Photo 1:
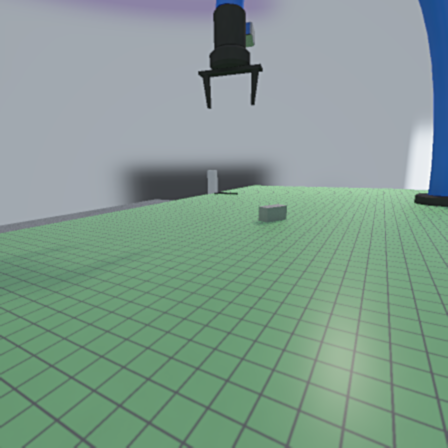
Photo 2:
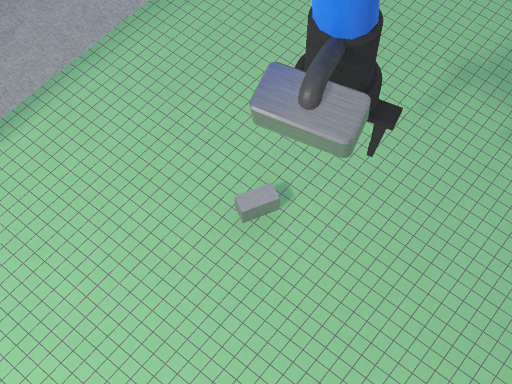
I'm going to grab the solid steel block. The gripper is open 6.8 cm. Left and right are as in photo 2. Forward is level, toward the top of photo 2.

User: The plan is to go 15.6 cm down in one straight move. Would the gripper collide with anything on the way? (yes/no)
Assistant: no
